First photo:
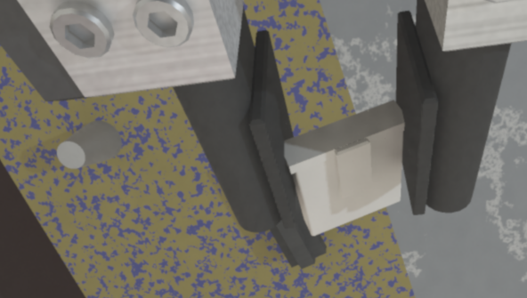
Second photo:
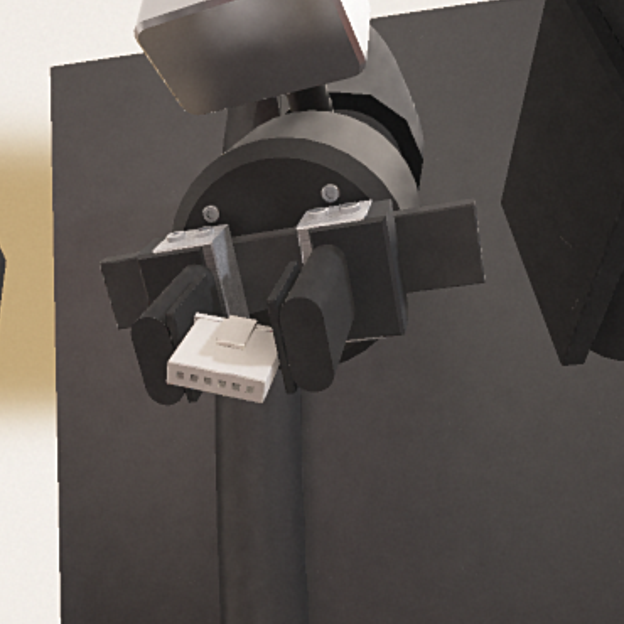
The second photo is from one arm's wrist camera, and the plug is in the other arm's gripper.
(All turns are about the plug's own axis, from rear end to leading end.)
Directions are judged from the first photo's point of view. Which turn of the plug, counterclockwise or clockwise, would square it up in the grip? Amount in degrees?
19.0 degrees clockwise

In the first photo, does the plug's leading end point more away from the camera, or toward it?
Away

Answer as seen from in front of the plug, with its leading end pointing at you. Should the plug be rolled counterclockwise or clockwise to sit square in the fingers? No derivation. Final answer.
Counterclockwise

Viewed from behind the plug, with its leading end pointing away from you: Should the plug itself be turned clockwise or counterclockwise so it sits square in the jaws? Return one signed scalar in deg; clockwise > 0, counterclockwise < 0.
19.0
